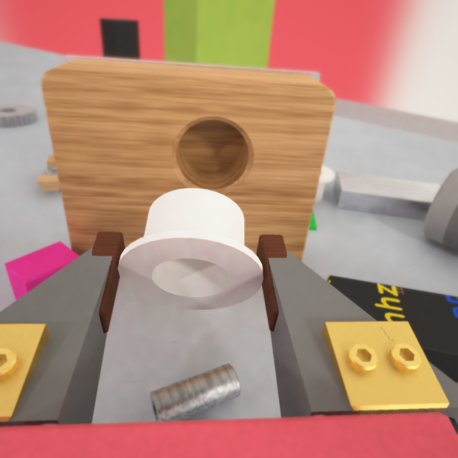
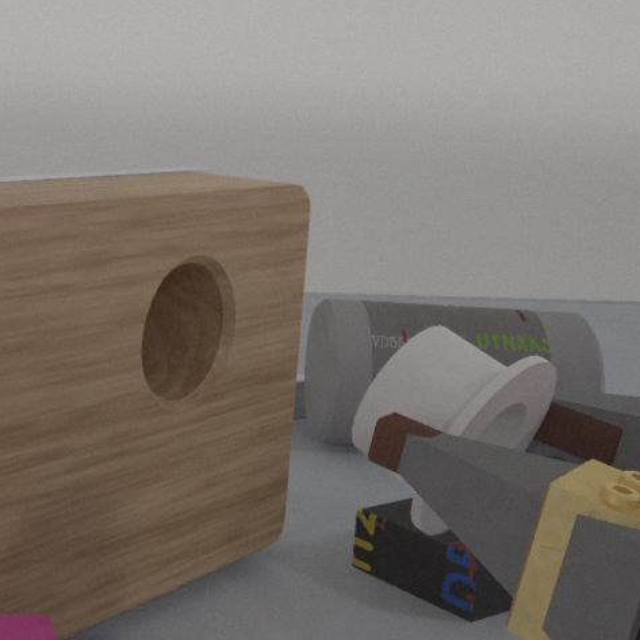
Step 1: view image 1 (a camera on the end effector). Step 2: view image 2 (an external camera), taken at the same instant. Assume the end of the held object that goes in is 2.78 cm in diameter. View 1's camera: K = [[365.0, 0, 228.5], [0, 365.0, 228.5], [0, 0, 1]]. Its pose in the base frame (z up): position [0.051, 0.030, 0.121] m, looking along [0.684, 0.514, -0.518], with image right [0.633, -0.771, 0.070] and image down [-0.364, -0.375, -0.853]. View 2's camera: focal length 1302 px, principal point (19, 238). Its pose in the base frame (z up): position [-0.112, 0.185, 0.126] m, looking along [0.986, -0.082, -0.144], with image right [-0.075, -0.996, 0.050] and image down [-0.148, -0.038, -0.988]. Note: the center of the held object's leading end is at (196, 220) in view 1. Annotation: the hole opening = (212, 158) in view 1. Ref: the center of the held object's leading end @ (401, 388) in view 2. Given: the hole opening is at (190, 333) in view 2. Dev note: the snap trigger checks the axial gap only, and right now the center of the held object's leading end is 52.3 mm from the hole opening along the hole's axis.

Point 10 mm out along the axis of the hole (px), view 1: (213, 167)
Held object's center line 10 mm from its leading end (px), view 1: (194, 249)
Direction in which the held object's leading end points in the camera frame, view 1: [0.02, -0.80, 0.60]
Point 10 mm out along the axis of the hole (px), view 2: (229, 342)
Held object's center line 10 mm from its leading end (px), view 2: (446, 419)
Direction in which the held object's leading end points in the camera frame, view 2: [-0.63, -0.50, 0.60]
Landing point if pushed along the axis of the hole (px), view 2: (174, 336)
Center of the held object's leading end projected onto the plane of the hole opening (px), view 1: (198, 157)

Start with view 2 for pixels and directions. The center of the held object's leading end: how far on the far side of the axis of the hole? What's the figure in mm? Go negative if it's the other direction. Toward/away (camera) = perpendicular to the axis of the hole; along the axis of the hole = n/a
-5.6

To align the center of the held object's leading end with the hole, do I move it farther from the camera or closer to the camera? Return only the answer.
Farther

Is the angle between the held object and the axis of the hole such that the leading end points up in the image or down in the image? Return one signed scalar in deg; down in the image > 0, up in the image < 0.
-22

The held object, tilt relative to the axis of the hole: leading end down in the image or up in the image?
Up

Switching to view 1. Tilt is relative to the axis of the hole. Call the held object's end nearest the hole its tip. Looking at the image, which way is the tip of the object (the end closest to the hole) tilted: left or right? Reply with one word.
right

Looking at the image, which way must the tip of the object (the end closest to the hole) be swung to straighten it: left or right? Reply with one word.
left
